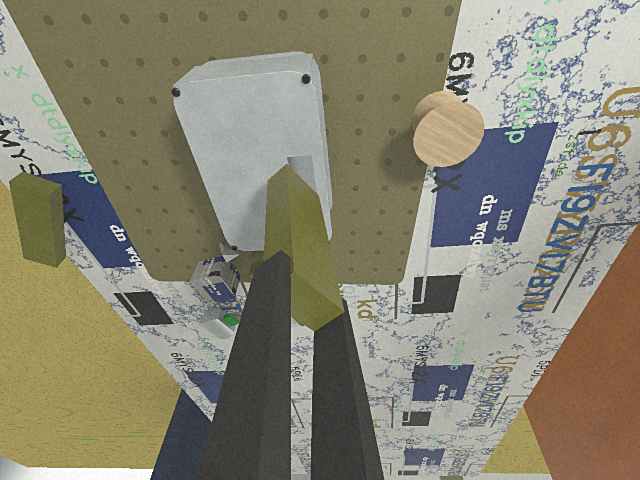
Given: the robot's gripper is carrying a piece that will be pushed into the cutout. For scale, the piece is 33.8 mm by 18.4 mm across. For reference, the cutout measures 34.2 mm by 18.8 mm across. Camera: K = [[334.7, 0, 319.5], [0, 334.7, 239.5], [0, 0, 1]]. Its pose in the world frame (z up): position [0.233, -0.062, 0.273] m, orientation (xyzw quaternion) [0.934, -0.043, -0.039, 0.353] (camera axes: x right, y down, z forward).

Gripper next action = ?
Swing the piece's rear end 7 degrees to the left and 8 degrees further from the camera, pivoting on its tip. Roll it 34 degrees clockwise, as seen from its rear end. Move the piece 4.8 mm to the right and 2.3 mm further from the camera. Then slide it straight in.

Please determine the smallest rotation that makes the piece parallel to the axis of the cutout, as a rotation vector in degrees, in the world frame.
[5, -9, 0]

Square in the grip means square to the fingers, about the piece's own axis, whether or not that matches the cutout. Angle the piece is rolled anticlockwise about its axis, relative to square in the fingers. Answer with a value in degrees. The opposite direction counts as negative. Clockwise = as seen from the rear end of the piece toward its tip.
0

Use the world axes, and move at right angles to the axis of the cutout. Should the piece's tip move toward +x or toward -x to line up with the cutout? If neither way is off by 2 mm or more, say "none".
+x

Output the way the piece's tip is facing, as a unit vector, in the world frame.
[-0.16, -0.09, -0.98]
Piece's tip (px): (293, 188)
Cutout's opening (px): (302, 176)
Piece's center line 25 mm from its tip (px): (295, 205)
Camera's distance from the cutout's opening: 26.0 cm
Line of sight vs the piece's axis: 27 degrees
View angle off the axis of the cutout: 31 degrees
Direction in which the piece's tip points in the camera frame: [-0.11, -0.58, 0.81]
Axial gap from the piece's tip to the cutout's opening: 21.3 mm
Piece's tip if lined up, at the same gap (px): (299, 192)
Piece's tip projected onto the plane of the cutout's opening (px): (296, 172)
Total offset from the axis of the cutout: 5.3 mm
